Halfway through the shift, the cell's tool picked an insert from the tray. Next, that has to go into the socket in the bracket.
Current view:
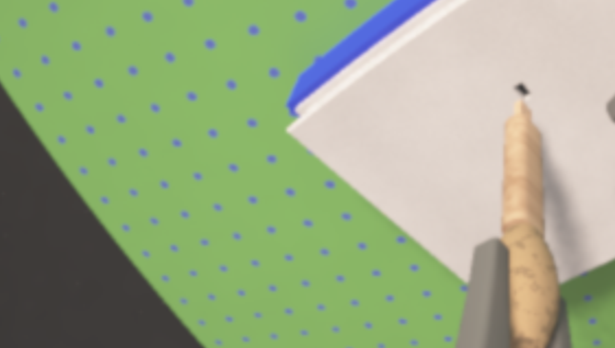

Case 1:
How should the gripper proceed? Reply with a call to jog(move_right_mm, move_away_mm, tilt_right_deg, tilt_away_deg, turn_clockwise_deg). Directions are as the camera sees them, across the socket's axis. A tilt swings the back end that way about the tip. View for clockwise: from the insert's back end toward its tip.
jog(0.1, 0.1, 0, 0, 0)
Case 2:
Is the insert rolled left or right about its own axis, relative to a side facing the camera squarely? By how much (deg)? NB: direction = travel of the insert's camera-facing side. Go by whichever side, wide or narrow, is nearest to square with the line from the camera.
Hard to tell from this view: somewhere between 67.0 degrees left and 32.0 degrees left. I'd look again from closer, or from another side.
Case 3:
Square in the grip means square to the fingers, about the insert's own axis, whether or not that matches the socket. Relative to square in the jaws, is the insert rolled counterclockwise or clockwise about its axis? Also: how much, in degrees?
Unclear from this view: somewhere between 27.0 degrees clockwise and 8.0 degrees counterclockwise. I'd look again from closer, or from another side.
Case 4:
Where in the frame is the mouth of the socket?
(523, 91)
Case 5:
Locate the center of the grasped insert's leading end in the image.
(522, 106)
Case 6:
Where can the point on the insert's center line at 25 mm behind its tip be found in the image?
(523, 174)
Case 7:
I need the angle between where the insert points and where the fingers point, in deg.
0.6
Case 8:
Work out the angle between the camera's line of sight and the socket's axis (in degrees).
33.3
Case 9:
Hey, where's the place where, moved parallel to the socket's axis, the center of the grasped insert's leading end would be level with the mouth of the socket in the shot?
(522, 91)
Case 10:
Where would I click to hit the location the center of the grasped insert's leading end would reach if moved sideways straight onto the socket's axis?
(523, 106)
